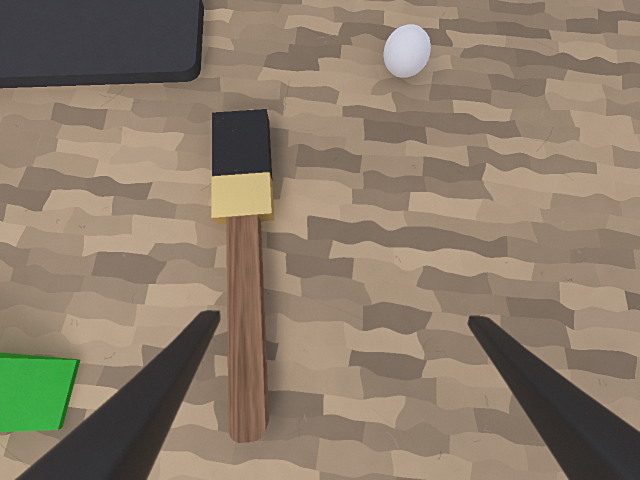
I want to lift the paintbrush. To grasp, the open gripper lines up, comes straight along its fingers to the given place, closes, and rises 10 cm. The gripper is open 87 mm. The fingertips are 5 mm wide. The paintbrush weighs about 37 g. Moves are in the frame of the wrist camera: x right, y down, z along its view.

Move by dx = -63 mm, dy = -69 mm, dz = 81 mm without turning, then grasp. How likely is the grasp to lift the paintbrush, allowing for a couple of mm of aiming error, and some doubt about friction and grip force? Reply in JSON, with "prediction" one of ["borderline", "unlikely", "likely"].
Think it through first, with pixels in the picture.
Open fingertips: (159, 170) and (302, 174)
Their height above the table: 9 mm
Way in: clear.
The fingers overlap it by 7 mm from their tips.
Width at the pads: 35 mm
Once gripped, the pads press on it about 10° from head-on.
Weight: about 37 g
Center of mass: (244, 232)
The pads can hold that.
Answer: {"prediction": "likely"}

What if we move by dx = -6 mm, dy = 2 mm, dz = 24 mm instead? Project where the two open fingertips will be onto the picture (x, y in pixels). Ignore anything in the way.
(225, 307) and (428, 311)
